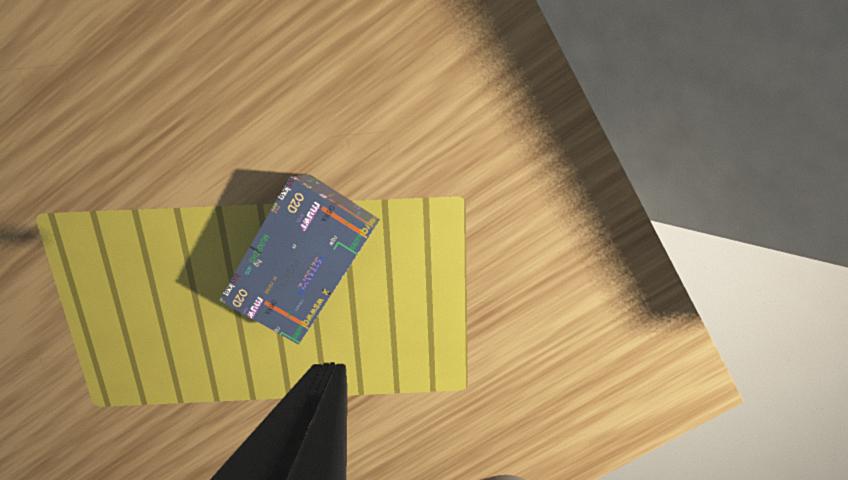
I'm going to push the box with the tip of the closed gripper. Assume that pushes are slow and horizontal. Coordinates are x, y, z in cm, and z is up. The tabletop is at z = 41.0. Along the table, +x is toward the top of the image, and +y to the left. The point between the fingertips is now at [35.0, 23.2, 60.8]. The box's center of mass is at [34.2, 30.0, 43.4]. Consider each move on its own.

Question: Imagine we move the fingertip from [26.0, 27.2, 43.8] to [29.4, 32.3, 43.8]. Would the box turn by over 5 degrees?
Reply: Yes

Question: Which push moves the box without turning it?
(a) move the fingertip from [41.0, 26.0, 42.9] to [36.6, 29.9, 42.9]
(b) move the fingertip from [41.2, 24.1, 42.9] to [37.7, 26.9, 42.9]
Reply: (b)

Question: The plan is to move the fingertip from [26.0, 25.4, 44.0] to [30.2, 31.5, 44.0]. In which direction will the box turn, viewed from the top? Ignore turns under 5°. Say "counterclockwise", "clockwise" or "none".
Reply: clockwise

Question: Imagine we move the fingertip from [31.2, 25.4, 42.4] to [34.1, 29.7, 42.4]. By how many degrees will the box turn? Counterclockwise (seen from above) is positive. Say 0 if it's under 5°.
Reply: 0

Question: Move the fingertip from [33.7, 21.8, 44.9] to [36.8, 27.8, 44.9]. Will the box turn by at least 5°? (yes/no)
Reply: yes

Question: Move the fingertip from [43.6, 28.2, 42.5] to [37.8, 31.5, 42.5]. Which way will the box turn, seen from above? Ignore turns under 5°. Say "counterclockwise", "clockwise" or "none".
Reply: counterclockwise

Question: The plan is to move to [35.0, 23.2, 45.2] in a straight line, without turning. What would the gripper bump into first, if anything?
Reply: Nothing

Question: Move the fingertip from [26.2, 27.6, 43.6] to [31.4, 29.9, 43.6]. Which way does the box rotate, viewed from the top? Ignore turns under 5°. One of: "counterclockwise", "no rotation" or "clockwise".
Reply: clockwise

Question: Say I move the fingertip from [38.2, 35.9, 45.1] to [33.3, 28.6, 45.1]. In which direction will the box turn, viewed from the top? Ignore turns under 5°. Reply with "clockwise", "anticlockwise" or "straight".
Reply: straight

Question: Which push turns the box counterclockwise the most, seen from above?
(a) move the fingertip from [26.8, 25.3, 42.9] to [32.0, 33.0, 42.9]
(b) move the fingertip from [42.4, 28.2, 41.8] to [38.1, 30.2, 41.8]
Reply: (b)

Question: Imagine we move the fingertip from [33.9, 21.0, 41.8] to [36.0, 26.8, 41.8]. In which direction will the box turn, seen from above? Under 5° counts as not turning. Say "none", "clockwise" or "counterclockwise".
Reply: counterclockwise

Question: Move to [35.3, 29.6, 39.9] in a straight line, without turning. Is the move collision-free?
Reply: No.

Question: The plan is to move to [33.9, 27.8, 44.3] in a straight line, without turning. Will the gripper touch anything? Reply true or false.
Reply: true

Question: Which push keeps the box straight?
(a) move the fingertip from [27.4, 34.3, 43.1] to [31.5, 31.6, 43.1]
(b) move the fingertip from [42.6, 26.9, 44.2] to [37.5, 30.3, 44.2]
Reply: (a)
